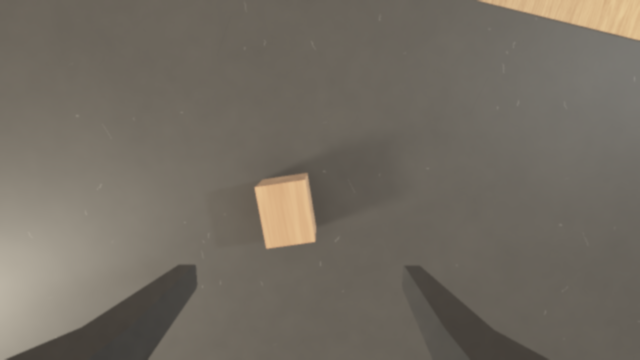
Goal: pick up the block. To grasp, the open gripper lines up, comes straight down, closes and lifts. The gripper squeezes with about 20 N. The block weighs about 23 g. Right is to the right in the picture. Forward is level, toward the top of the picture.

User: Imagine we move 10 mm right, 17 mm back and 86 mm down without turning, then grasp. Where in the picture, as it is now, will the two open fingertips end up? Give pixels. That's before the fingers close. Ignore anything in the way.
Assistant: (259, 241) and (386, 242)

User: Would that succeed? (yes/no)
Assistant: no
